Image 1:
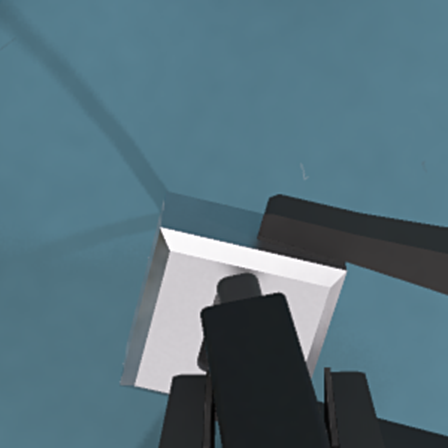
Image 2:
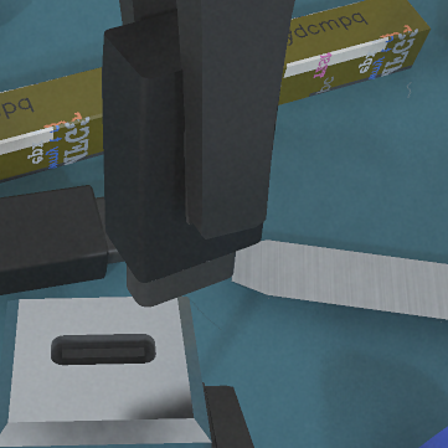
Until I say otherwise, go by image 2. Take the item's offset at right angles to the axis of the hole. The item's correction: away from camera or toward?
Toward the camera.
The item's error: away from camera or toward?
Away from the camera.
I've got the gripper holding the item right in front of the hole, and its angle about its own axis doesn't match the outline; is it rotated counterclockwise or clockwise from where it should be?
It's rotated 23° counterclockwise from where it should be.
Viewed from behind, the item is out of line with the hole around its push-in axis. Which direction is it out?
Counterclockwise
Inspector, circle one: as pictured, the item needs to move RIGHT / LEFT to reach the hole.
Left
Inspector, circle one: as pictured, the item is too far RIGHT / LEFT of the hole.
Right
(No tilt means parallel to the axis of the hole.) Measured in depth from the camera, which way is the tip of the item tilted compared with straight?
Away from the camera
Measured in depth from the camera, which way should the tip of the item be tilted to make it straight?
Toward the camera
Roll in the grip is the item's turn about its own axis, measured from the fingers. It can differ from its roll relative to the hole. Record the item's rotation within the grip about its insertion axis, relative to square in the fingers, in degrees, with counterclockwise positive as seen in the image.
+7°
